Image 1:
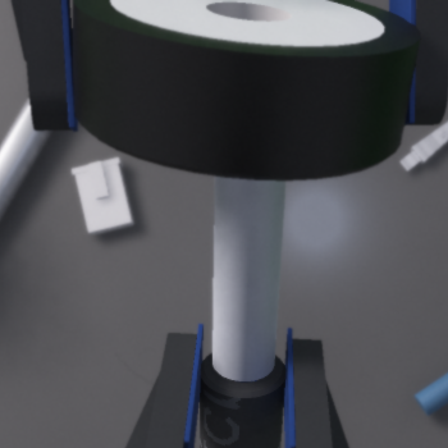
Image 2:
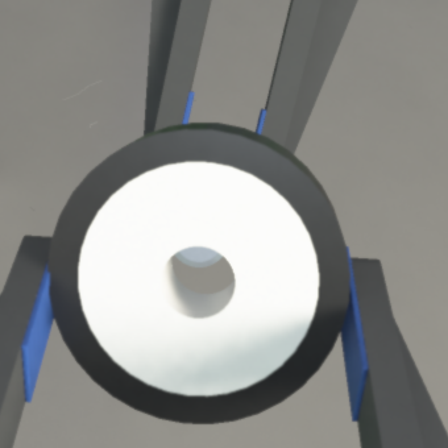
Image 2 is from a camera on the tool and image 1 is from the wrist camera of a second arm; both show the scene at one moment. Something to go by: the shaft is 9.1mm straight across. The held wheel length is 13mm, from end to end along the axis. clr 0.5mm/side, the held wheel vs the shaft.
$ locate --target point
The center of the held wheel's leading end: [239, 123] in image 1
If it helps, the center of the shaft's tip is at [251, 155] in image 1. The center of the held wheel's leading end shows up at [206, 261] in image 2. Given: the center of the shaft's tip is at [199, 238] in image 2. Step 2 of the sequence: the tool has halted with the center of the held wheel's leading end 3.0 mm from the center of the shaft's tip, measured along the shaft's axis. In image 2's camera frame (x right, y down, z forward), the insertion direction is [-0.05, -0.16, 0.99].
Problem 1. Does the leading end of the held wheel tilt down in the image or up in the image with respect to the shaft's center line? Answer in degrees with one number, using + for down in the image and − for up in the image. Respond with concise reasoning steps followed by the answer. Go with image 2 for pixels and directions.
Leading end at [206, 261]
10 mm back along its center line: [200, 276]
If it were straight, that would be at [205, 271]
The difference has a component of 5.9 px down in the image
At about 7.25 px/mm, that's 5.9 / 7.25 = 0.8 mm
Its back end leans asin(0.8 / 10) = 5° that way, so its leading end points up in the image
So: -5

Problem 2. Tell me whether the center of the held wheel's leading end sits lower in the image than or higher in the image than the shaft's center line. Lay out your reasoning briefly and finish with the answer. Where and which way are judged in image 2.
Leading end at [206, 261], shaft at [199, 238]
Gap along the axis ≈ 3.0 mm
Pushed straight on, it lands at [206, 258]
Its miss has a component of 20.0 px down in the image
Scale that way ≈ 6.64 px/mm
Offset = 20.0 / 6.64 = 3.0 mm
So: lower

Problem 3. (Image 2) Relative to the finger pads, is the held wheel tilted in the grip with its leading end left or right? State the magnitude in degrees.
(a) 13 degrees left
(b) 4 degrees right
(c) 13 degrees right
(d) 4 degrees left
b

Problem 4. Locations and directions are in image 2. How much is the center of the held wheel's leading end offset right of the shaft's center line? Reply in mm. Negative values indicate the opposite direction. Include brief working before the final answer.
Leading end at [206, 261], shaft at [199, 238]
Gap along the axis ≈ 3.0 mm
Pushed straight on, it lands at [206, 258]
Its miss has a component of 6.8 px right
Scale that way ≈ 6.69 px/mm
Offset = 6.8 / 6.69 = 1.0 mm
So: 1.0

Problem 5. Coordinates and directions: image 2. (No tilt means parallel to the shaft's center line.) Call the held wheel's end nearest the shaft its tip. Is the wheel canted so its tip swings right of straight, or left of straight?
Right
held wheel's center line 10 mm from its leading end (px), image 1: [246, 40]
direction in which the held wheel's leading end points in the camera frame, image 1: [-0.10, 0.84, 0.53]
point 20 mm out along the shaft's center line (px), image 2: [197, 255]
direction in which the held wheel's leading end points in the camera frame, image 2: [0.03, -0.24, 0.97]
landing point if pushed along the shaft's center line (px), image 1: [238, 146]

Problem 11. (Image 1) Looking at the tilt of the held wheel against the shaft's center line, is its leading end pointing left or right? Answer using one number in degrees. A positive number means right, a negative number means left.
-3

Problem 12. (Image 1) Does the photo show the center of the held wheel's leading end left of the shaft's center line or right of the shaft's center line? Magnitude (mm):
left, 1.7 mm

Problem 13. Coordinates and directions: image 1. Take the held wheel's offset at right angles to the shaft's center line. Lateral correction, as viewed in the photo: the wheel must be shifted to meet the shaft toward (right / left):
Right

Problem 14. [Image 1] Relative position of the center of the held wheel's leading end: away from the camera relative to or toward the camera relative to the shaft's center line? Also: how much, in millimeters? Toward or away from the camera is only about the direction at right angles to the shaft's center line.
away, 2.7 mm

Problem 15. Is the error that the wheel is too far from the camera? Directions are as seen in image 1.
Yes
